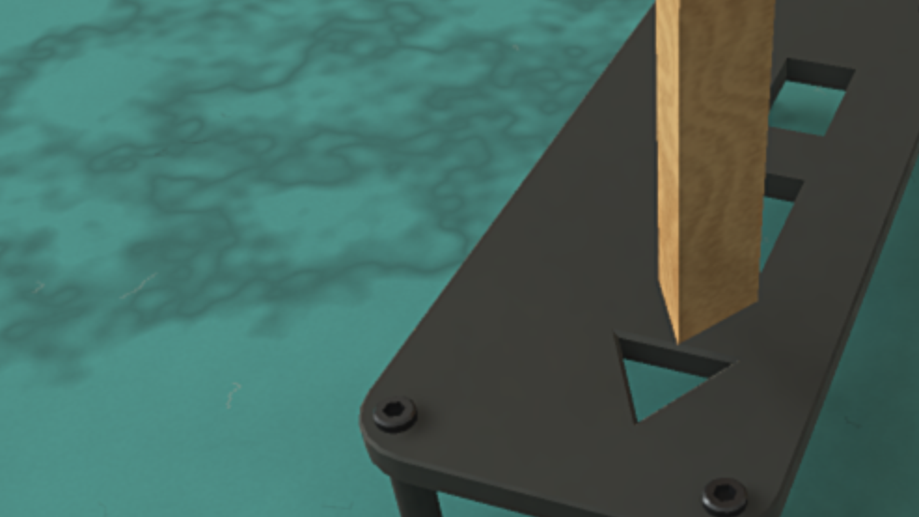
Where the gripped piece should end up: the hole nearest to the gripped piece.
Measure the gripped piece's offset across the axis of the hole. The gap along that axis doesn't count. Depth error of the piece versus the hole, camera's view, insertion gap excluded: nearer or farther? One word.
farther
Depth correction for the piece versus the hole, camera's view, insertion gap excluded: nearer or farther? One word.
nearer
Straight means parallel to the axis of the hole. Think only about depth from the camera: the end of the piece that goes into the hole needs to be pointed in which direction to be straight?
Away from the camera
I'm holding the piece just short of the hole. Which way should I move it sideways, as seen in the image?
Left.
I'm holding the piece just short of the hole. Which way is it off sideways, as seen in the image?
Right.
